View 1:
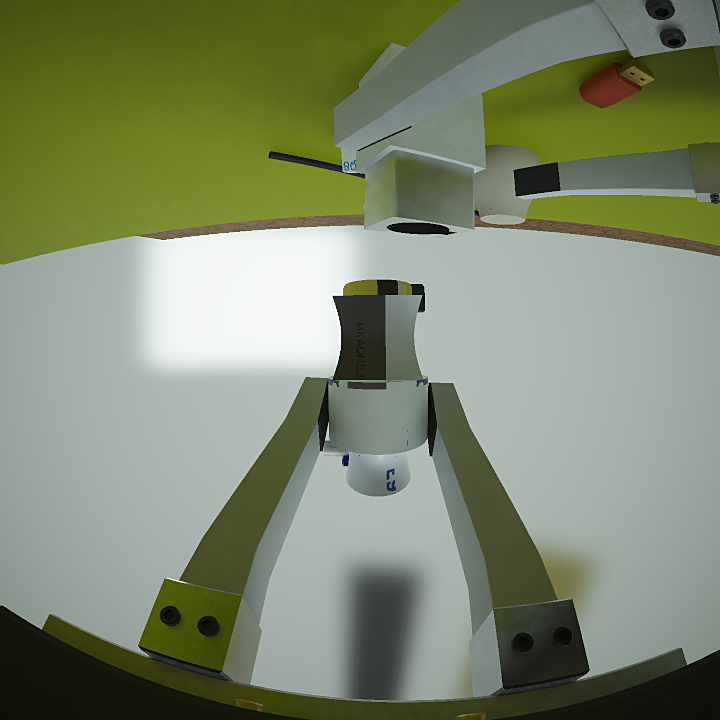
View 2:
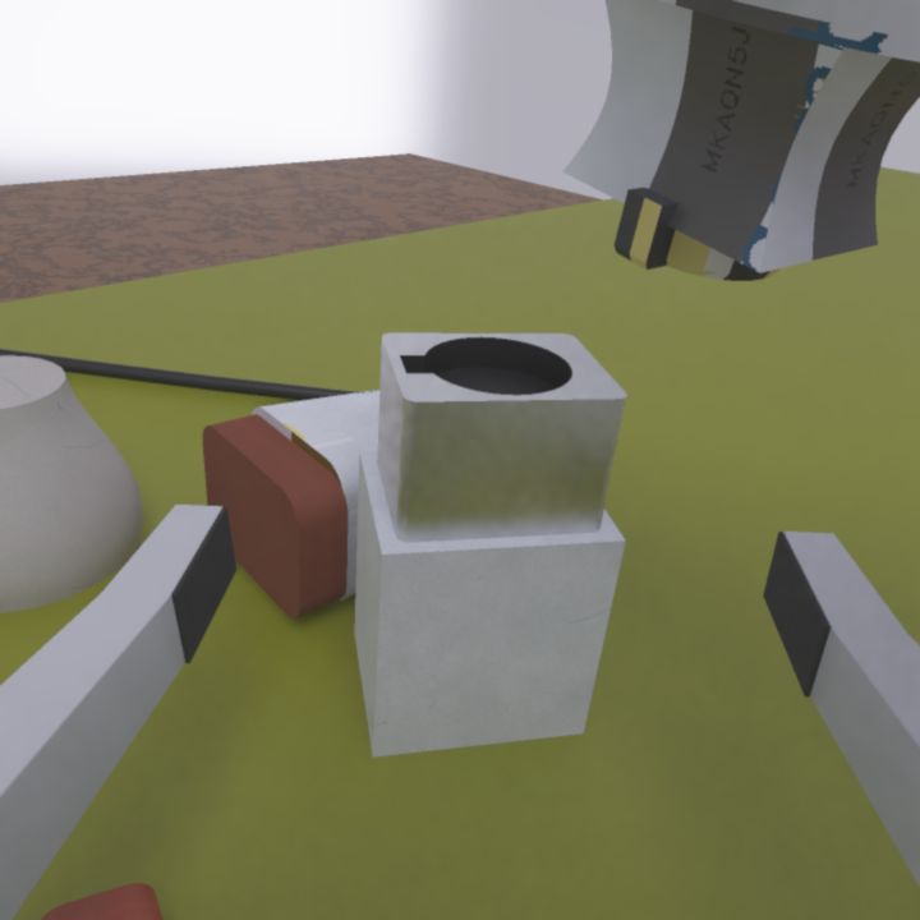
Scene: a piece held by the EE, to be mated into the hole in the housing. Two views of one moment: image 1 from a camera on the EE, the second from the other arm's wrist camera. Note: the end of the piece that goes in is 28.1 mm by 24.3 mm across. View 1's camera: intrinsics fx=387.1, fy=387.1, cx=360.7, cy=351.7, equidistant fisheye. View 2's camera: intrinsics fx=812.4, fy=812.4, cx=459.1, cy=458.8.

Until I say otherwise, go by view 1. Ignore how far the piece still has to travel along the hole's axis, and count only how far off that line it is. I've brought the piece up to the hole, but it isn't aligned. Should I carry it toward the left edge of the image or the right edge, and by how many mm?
The right edge, 15 mm
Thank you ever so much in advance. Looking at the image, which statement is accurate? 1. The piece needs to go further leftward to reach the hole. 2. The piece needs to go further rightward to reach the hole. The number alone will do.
2
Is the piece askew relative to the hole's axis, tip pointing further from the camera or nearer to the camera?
further
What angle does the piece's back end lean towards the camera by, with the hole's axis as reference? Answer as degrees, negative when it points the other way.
+8
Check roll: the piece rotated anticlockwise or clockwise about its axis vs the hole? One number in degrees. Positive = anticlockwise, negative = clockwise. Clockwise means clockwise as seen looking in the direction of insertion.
+24
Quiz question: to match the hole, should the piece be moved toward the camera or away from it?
Away from it
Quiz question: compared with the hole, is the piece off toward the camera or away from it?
Toward it
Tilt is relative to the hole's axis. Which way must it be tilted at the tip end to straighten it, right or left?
right
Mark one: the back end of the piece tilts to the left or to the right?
right
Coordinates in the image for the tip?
(377, 285)
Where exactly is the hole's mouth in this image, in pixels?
(418, 228)
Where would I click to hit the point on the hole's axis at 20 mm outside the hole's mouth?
(416, 276)
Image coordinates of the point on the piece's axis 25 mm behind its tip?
(378, 357)
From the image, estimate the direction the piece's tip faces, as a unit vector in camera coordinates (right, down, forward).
[-0.01, -1.00, 0.01]
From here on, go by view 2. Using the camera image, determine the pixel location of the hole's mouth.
(498, 363)
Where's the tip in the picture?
(701, 247)
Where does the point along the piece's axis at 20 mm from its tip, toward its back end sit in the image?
(746, 107)
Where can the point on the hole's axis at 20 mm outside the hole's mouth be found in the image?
(511, 250)
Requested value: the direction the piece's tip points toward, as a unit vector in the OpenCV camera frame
[-0.13, 0.79, 0.60]
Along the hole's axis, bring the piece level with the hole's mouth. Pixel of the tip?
(666, 401)
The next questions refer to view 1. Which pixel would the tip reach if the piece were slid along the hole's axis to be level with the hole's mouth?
(379, 213)
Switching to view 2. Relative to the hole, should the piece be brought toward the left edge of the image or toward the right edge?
It should be brought toward the left edge.
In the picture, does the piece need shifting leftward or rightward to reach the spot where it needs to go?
It needs shifting leftward.
